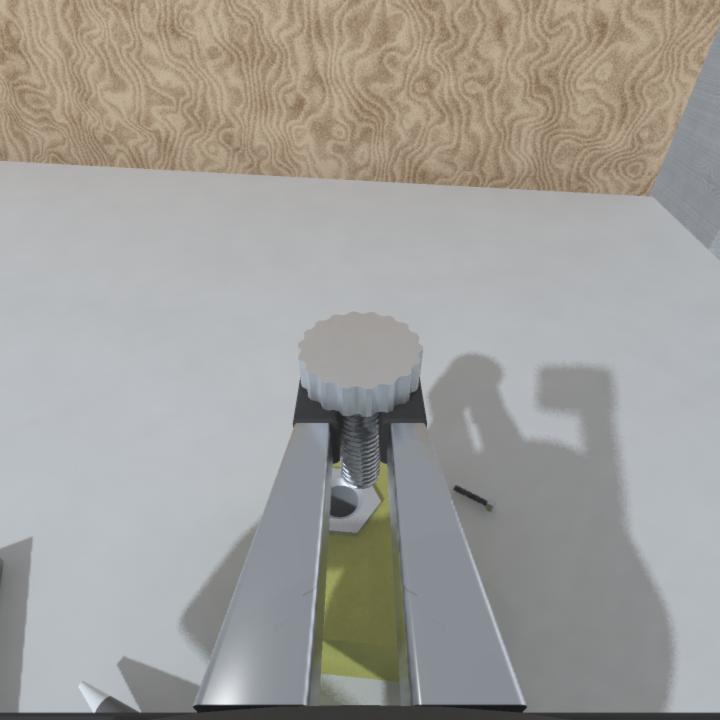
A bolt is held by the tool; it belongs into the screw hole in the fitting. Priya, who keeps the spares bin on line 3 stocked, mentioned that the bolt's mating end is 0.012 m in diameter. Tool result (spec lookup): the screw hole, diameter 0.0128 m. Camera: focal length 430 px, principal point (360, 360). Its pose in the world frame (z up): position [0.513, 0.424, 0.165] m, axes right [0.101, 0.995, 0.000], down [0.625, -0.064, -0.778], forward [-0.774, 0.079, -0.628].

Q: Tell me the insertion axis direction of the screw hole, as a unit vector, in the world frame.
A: [0.00, 0.00, -1.00]
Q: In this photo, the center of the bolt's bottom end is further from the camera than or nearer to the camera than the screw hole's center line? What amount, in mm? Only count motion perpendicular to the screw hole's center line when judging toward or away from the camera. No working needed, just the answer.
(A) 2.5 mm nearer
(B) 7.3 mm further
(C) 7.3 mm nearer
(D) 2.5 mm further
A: C
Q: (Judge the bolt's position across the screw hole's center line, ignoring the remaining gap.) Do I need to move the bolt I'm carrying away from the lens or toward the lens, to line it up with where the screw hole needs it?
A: I need to move it away from the lens.
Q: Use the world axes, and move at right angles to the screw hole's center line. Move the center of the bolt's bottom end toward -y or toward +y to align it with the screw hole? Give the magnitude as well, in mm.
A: -y, 6.2 mm
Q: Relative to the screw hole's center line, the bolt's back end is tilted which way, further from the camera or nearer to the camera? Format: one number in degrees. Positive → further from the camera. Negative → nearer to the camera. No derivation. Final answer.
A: -1
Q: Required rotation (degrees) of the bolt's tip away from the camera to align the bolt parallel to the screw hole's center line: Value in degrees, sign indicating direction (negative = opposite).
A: -1
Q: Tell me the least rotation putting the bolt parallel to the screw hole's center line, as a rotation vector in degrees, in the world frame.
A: [0, -1, 0]
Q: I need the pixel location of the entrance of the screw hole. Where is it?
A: (340, 497)
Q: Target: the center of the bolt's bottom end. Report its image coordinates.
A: (360, 473)
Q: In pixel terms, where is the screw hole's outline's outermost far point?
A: (340, 482)
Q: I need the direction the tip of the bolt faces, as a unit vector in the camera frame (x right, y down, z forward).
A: [0.00, 0.77, 0.64]
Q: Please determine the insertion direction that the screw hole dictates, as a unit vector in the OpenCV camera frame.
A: [0.00, 0.78, 0.63]
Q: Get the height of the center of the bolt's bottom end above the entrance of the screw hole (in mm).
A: 23.7 mm
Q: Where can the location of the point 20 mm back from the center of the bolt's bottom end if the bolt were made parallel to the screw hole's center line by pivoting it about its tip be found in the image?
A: (360, 428)
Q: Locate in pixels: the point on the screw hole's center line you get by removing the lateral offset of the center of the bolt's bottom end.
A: (338, 454)
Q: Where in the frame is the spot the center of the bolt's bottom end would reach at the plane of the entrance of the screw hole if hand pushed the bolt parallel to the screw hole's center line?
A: (360, 516)
